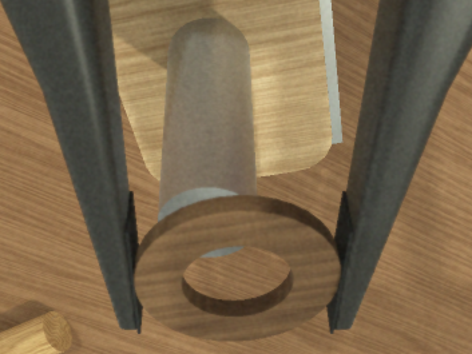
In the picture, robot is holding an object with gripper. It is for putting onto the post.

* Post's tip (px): (208, 224)
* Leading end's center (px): (236, 266)
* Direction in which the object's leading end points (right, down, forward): [-0.03, -0.79, 0.61]
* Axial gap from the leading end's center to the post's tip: 12.0 mm
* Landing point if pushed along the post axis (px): (235, 222)
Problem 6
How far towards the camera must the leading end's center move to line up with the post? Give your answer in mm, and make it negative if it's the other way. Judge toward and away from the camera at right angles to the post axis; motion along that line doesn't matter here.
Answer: -0.5
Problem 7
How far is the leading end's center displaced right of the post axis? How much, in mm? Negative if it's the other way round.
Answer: 5.6
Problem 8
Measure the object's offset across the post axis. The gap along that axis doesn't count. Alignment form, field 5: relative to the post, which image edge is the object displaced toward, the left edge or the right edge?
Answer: Right edge
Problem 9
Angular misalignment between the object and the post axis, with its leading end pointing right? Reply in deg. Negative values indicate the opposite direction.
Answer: -2
